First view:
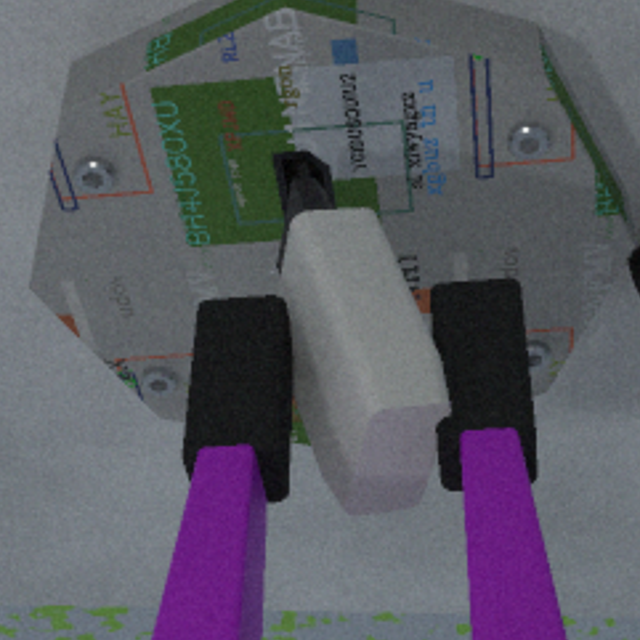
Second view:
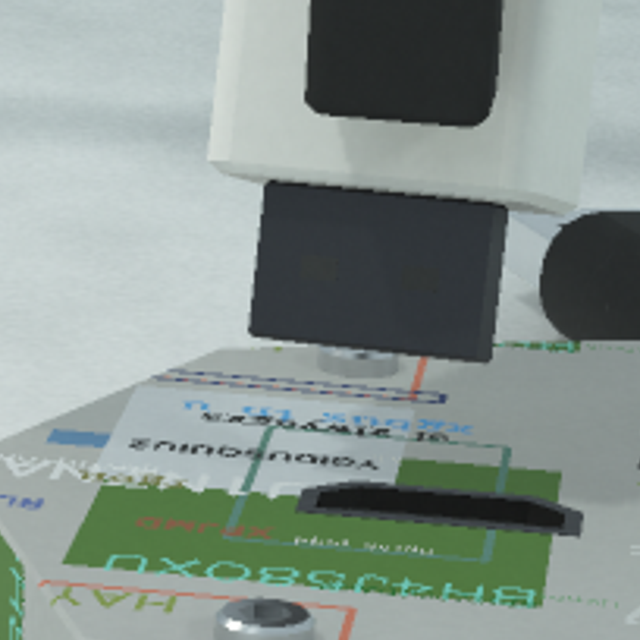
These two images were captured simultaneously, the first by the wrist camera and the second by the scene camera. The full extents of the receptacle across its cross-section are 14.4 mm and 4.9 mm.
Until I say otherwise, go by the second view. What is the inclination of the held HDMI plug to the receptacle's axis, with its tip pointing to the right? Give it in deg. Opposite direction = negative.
-3
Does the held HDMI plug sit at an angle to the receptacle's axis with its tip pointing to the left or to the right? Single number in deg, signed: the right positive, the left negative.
-3
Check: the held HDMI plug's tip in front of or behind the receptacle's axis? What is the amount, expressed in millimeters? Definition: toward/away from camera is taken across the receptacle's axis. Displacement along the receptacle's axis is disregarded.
Behind, 0.2 mm
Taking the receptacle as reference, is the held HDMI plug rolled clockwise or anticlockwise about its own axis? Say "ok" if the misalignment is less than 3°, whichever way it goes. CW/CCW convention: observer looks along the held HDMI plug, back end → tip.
Clockwise
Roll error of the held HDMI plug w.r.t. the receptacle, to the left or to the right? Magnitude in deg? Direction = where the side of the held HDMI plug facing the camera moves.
Left, 17°
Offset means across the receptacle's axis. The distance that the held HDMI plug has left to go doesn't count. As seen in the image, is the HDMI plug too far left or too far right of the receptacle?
Too far left
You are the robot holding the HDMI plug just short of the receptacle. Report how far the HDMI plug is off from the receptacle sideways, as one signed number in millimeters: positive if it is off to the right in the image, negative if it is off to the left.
-4.5 mm
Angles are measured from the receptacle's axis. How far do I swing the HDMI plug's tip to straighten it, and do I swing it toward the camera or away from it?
16°, away from the camera
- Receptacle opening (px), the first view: [307, 200]
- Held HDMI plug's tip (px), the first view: [301, 221]
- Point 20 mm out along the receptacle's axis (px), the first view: [303, 312]
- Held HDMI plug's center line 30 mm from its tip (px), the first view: [372, 401]
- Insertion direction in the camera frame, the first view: [0.00, -0.75, 0.66]
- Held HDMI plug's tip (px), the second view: [374, 351]
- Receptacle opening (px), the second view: [441, 506]
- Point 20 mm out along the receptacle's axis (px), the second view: [465, 168]
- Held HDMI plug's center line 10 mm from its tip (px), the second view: [394, 176]
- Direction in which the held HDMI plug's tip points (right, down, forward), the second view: [-0.12, 0.99, 0.07]
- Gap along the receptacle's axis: 8.9 mm
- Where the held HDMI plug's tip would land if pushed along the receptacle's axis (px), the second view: [364, 499]
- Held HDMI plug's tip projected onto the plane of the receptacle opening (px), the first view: [303, 173]
